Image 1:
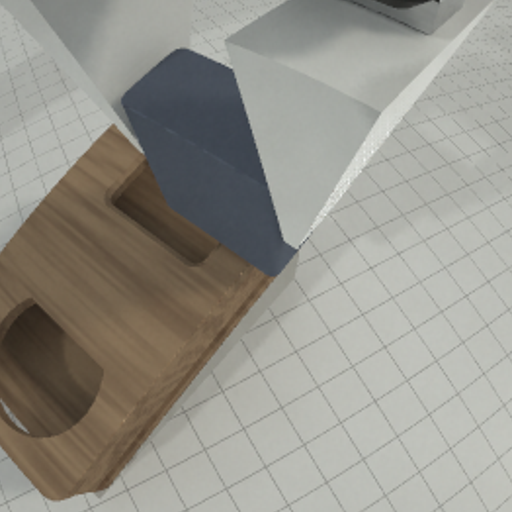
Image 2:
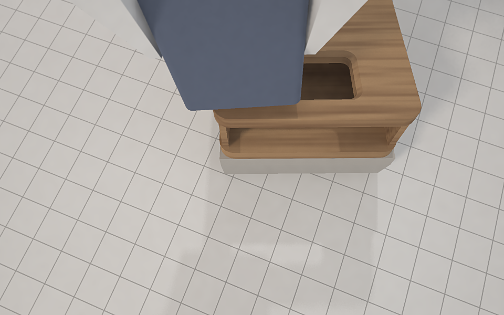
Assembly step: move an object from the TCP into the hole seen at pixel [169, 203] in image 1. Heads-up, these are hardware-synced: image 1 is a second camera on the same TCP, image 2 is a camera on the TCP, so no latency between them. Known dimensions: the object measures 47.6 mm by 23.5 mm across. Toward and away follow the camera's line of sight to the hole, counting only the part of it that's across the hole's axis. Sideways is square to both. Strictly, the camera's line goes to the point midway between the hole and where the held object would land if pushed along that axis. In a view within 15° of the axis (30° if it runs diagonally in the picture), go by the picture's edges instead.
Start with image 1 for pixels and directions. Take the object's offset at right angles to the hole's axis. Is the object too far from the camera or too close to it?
Too close to the camera, by 18.3 mm.
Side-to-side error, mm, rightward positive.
20.1 mm
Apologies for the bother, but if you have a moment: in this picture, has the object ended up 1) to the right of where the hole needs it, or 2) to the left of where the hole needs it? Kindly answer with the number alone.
1
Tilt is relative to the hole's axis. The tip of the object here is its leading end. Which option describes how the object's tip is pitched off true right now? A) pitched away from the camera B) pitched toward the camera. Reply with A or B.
A
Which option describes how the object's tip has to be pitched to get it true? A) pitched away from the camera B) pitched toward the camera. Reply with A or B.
B
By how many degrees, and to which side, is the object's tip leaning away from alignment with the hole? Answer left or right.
3.3 degrees, left
